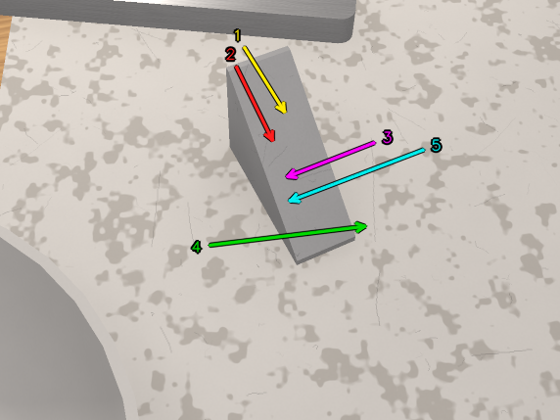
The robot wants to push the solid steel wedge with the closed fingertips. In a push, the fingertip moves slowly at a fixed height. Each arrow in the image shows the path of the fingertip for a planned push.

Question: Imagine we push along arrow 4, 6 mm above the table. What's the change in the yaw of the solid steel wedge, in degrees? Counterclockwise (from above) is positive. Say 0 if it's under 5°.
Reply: 41
